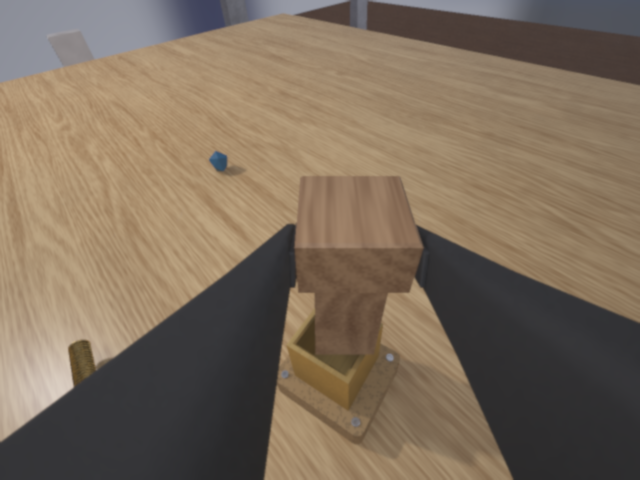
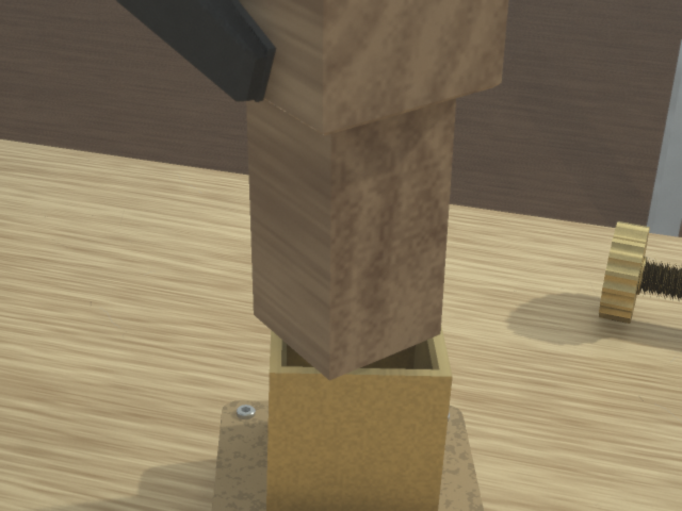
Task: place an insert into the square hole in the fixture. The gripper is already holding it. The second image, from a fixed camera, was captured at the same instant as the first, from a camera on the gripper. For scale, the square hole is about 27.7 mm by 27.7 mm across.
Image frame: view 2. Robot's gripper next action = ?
Swing the insert's top 3° away from the camera, pivoting on its tip. Twist it 34° clockwise, as seen from its top. Shift the insert 2 mm right and 3 mm away from the camera. Then push it straight in.
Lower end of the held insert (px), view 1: (343, 328)
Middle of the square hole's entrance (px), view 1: (335, 334)
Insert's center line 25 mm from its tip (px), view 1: (346, 297)
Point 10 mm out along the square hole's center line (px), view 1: (334, 323)
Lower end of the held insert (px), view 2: (346, 324)
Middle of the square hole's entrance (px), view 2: (357, 327)
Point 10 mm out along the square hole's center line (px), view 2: (359, 283)
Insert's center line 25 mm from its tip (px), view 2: (347, 211)
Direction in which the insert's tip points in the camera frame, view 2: [-0.01, 0.86, 0.51]
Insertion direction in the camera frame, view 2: [-0.05, 0.89, 0.46]
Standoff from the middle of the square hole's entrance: 3 mm
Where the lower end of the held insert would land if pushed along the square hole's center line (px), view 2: (345, 335)
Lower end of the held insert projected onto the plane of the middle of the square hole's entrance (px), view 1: (343, 331)

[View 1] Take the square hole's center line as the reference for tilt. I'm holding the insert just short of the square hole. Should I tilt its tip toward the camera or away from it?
Away from the camera.

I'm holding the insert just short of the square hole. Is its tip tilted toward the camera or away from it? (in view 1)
Toward the camera.
